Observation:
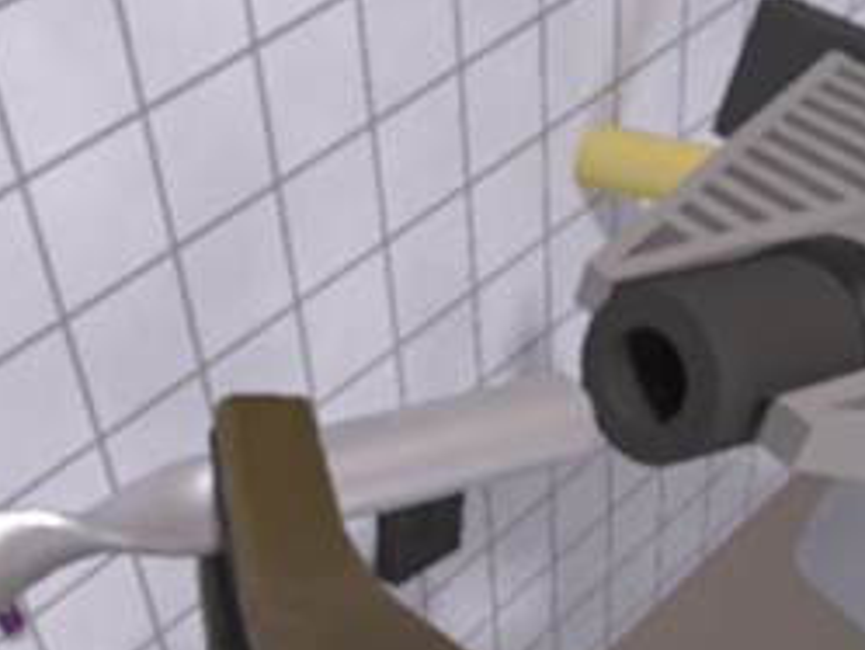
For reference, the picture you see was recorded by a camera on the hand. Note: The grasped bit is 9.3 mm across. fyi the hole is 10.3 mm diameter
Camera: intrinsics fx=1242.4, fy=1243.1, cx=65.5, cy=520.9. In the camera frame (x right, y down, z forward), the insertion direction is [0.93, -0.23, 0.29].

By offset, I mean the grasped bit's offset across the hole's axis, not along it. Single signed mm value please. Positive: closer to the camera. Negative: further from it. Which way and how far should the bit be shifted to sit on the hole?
-1.1

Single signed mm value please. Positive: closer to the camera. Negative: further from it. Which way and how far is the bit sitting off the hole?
1.1

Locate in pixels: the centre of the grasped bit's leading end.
[567, 415]

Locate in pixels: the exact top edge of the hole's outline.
[632, 329]

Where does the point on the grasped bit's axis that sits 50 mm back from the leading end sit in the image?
[106, 529]

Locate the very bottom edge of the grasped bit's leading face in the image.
[576, 451]

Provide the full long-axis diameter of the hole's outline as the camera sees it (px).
100 px

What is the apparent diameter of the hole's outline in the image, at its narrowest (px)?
75 px

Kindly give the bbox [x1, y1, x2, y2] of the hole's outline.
[607, 328, 684, 427]

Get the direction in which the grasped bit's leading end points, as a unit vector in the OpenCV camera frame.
[0.93, -0.23, 0.29]

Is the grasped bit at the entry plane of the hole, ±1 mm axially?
No

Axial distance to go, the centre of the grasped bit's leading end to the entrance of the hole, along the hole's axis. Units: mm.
11.3 mm

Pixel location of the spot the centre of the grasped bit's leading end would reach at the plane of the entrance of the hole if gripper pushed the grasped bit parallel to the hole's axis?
[656, 393]

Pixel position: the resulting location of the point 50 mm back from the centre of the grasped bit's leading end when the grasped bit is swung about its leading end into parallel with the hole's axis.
[106, 529]

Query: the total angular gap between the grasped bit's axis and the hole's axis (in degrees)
0°
